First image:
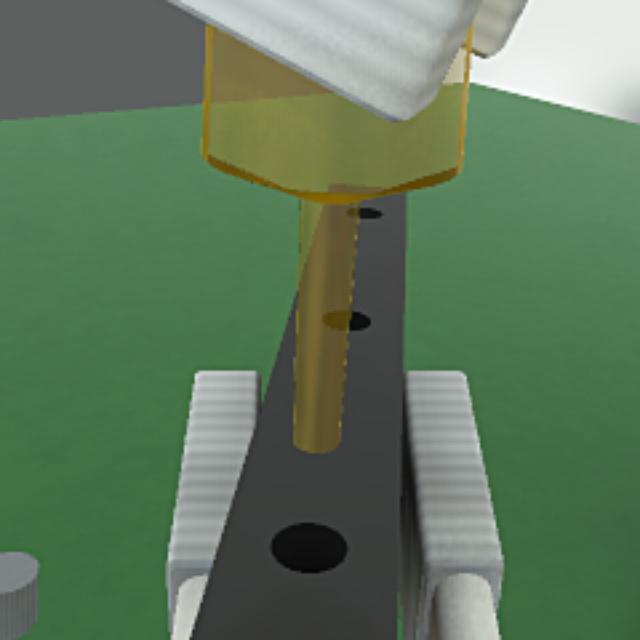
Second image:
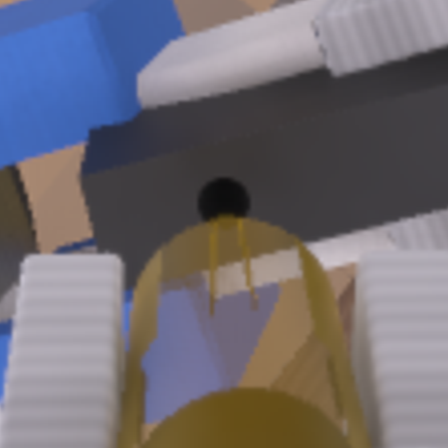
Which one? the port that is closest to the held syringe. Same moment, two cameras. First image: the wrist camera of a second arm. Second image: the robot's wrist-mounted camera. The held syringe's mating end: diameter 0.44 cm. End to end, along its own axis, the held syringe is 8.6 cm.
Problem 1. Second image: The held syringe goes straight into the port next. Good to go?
Yes. It's lined up and straight, so push it straight in.
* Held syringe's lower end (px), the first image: (316, 440)
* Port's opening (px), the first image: (309, 547)
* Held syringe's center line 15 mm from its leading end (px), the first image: (326, 251)
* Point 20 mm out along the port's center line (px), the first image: (323, 301)
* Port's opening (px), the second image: (223, 203)
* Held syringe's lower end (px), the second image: (227, 231)
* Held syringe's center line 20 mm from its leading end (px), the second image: (233, 309)
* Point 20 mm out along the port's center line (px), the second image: (228, 272)
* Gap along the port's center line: 8.8 mm
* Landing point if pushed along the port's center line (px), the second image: (225, 203)
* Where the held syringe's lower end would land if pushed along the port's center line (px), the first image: (310, 545)
